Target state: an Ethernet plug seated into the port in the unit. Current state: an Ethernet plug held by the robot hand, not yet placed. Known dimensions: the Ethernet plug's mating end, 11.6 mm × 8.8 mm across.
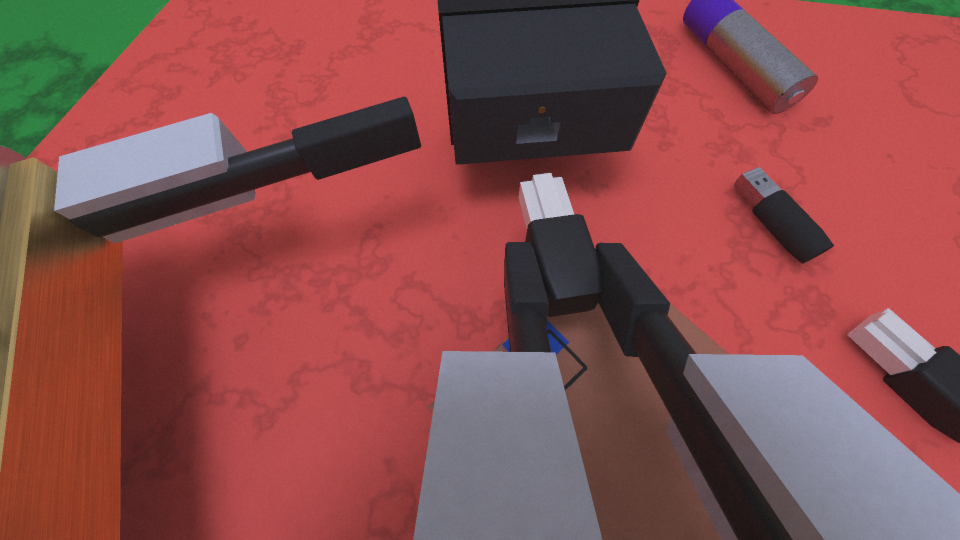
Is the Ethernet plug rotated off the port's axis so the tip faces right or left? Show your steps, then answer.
Tip at [539, 186]
30 mm back along its center line: [567, 280]
If it were straight, that would be at [559, 283]
The difference has a component of 8.4 px right
At about 4.13 px/mm, that's 8.4 / 4.13 = 2.0 mm
Its back end leans asin(2.0 / 30) = 4° that way, so its tip points left
Answer: left
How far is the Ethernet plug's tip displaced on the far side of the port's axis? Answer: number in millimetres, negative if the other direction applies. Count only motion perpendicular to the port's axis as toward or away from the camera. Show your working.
Tip at [539, 186], port at [537, 133]
Gap along the axis ≈ 17.9 mm
Pushed straight in, it lands at [529, 139]
Its miss has a component of 3.7 px to the far side
Scale that way ≈ 2.39 px/mm
Offset = 3.7 / 2.39 = 1.5 mm
Answer: +1.5
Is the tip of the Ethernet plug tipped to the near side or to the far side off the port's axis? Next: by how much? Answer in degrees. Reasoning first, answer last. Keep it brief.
If it were straight, the Ethernet plug would be seen about 53° from end-on
It's seen about 52° from end-on
Its back end leans 53 - 52 = 1° to the near side, so its tip points to the far side
Answer: 1° to the far side
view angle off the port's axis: 47°
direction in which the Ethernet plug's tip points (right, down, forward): [-0.16, -0.87, 0.47]
